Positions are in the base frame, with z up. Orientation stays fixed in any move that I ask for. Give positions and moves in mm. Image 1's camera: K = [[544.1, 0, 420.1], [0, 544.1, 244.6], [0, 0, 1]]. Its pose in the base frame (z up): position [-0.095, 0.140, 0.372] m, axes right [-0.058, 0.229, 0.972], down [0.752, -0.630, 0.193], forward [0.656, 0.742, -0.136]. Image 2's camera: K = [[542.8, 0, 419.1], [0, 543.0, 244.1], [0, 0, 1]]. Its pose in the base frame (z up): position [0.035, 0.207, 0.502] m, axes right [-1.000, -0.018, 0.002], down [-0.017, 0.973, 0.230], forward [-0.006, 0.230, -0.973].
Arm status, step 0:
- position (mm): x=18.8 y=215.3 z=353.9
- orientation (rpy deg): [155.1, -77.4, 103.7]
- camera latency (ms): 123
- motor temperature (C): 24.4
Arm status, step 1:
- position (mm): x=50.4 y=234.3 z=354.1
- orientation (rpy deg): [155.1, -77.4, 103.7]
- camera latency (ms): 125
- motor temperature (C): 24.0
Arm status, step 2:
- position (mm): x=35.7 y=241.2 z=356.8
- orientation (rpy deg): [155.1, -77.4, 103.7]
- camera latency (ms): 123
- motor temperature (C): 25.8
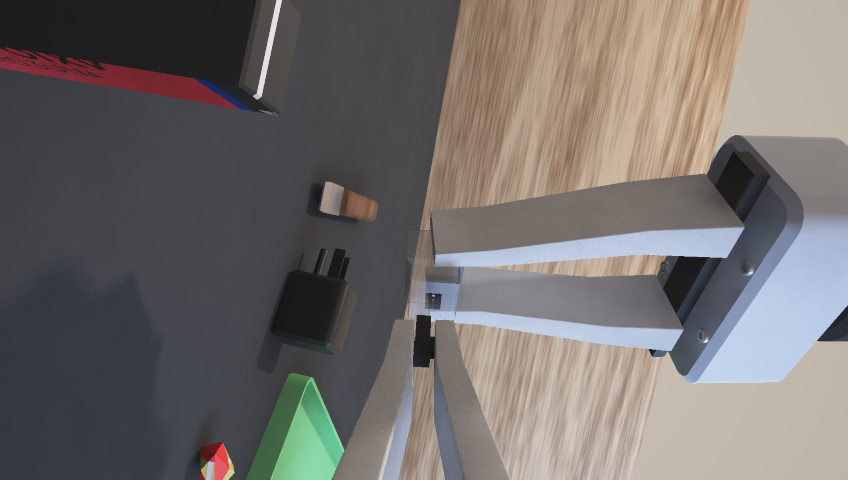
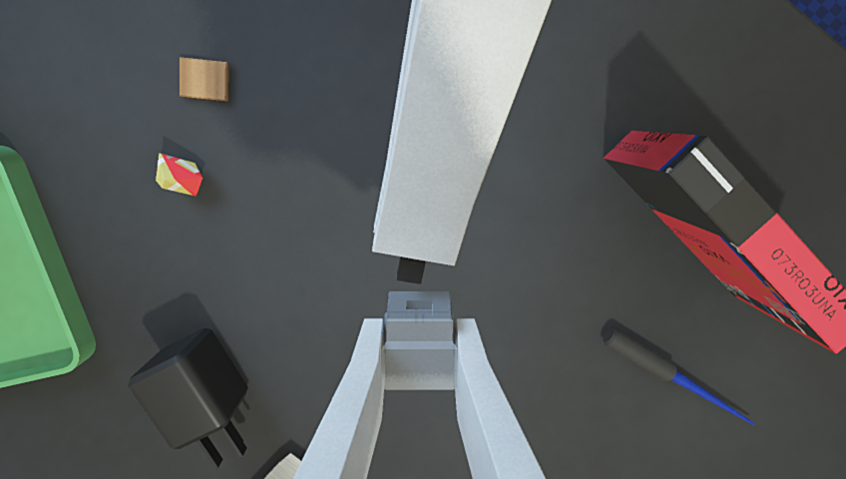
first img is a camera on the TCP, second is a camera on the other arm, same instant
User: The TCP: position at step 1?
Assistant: x=50.4 y=234.3 z=354.1
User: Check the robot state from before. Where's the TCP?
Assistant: x=35.7 y=241.2 z=356.8
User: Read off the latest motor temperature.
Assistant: 25.8 C
